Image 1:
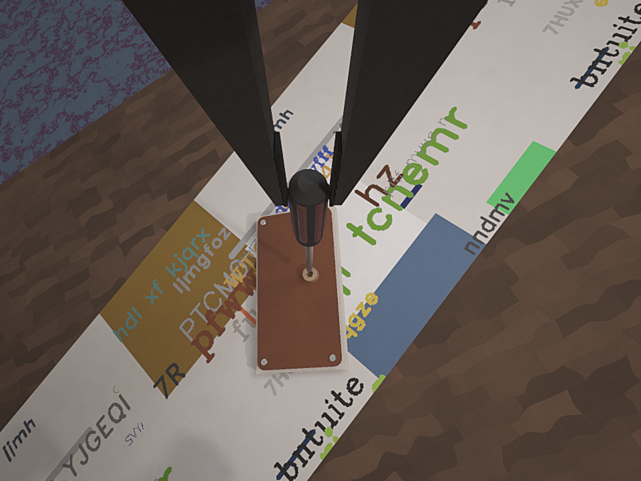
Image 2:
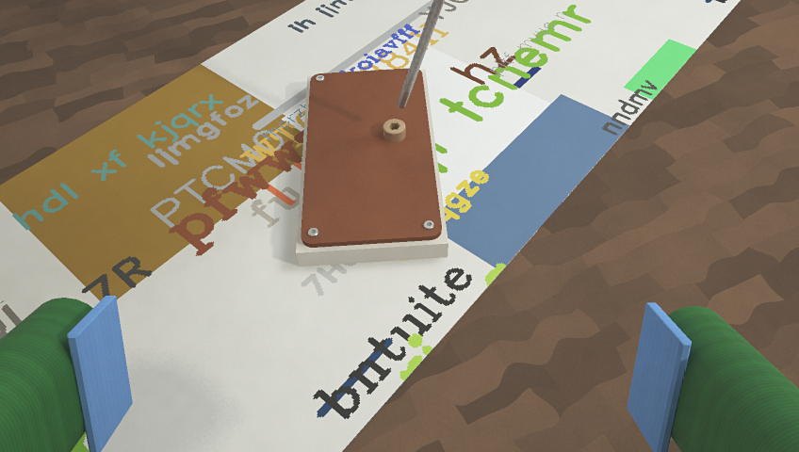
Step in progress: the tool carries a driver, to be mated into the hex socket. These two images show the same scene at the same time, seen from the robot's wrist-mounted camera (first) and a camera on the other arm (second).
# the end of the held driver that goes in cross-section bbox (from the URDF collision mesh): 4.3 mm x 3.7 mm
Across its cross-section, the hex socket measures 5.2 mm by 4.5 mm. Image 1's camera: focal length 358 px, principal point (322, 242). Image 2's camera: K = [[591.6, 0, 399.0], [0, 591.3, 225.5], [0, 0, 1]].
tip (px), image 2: (400, 105)
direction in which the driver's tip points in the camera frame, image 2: [-0.26, 0.58, 0.77]
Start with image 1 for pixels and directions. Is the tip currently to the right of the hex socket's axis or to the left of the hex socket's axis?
right
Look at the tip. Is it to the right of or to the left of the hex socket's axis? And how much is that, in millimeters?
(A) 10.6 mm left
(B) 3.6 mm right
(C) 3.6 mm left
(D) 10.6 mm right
B
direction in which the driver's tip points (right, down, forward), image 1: [-0.03, 0.28, 0.96]
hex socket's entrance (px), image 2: (394, 125)
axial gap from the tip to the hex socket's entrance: 11.8 mm
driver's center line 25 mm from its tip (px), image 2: (416, 63)
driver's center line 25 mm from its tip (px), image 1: (309, 260)
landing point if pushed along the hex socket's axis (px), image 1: (314, 273)
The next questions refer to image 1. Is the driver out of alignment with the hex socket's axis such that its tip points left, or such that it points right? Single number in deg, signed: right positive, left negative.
-17
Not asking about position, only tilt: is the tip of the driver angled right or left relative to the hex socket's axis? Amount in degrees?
17° left
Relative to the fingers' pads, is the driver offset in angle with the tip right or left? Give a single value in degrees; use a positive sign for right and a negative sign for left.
0
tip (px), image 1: (309, 269)
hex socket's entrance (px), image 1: (309, 273)
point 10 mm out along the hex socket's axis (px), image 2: (393, 109)
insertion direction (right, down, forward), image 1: [0.26, 0.28, 0.92]
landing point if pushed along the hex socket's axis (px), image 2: (401, 125)
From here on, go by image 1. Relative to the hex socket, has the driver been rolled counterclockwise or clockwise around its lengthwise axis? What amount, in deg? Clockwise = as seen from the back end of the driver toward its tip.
Unclear from this view: somewhere between 16° clockwise and 23° counterclockwise. A closer look or another angle would help.
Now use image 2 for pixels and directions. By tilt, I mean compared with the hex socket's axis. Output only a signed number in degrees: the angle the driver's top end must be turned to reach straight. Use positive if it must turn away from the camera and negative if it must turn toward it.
2
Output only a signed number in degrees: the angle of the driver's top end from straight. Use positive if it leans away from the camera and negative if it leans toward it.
-2
